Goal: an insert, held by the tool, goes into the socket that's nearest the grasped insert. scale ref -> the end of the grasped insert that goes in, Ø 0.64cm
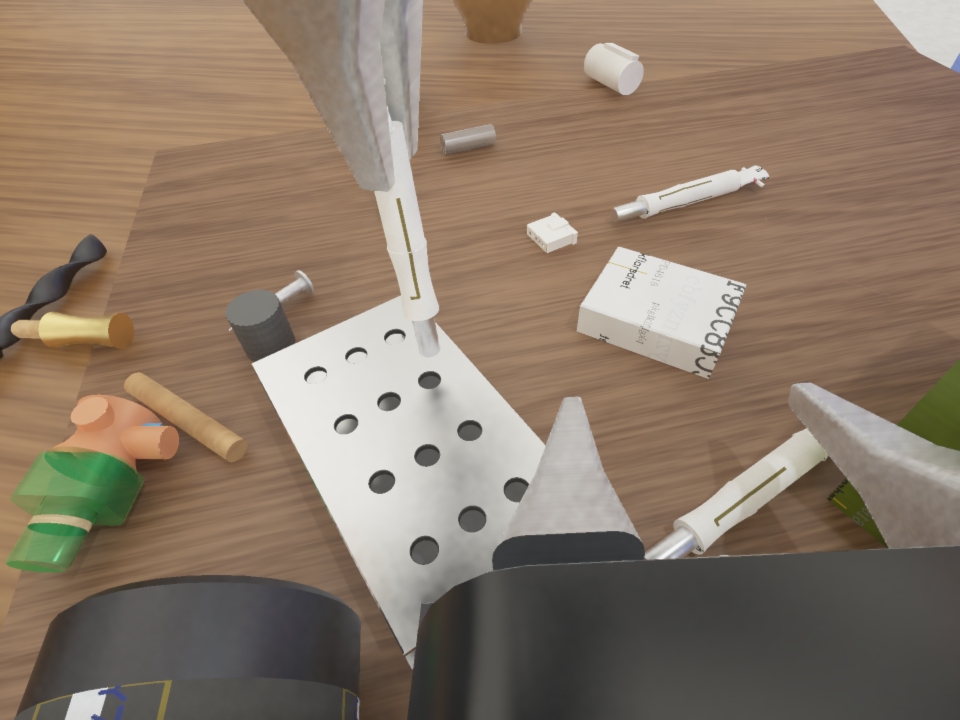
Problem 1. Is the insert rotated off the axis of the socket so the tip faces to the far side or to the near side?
near side

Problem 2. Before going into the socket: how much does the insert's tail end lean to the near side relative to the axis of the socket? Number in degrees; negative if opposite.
-11

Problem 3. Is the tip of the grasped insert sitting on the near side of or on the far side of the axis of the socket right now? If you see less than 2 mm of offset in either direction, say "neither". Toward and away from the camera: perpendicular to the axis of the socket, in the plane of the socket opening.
far side

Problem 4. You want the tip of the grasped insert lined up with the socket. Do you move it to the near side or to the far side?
near side

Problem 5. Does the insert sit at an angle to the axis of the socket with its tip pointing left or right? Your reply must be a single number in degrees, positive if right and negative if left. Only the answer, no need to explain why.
3

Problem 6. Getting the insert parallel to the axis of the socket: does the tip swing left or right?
left
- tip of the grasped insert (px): (430, 350)
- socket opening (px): (429, 379)
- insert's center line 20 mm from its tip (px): (417, 293)
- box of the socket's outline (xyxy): [418, 371, 440, 388]
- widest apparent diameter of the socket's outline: 22 px
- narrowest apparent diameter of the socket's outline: 17 px
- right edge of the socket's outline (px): (440, 378)
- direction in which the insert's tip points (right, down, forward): [0.12, 0.77, 0.62]

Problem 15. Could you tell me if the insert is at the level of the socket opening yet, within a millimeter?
no
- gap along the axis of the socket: 10 mm
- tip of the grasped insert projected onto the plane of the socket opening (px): (433, 372)
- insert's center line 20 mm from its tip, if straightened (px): (422, 300)
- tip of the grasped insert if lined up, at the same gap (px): (425, 358)
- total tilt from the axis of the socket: 11°
